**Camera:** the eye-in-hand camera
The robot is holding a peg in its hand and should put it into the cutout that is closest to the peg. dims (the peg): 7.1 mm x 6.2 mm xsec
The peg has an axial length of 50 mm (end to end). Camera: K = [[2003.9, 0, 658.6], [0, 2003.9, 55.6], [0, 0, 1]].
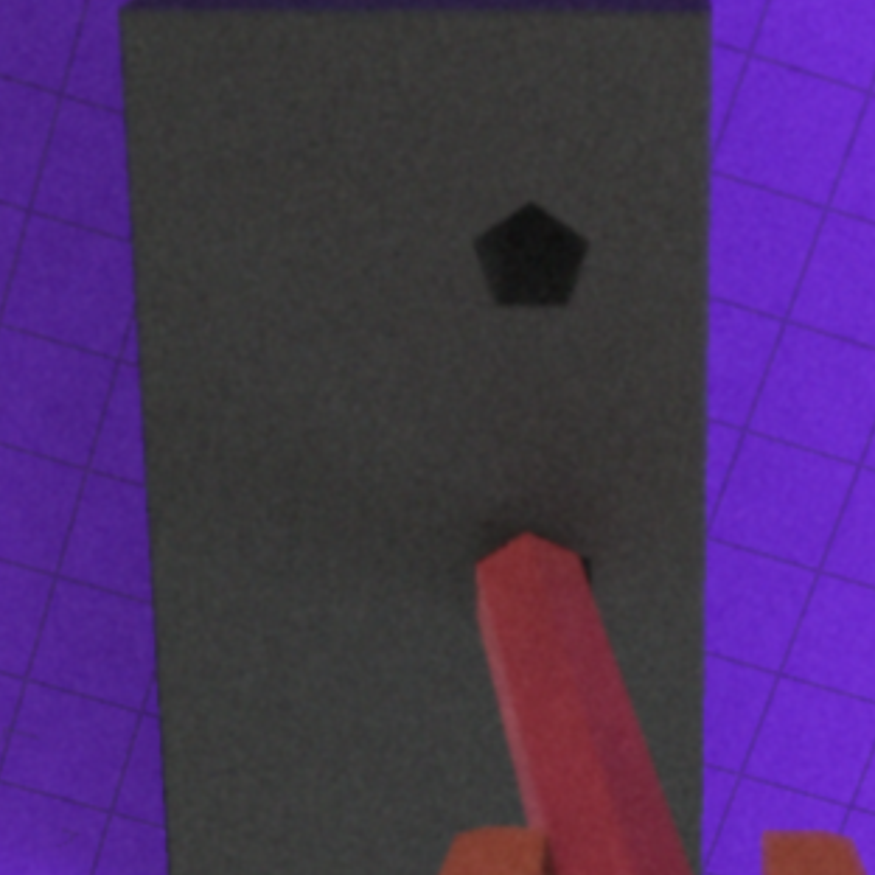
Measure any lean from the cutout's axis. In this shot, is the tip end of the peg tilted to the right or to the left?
It's tilted to the left.
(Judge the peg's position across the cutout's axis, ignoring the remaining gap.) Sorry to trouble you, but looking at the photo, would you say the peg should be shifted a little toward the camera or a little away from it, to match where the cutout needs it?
away
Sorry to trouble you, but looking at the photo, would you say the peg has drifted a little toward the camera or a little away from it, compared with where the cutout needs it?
toward
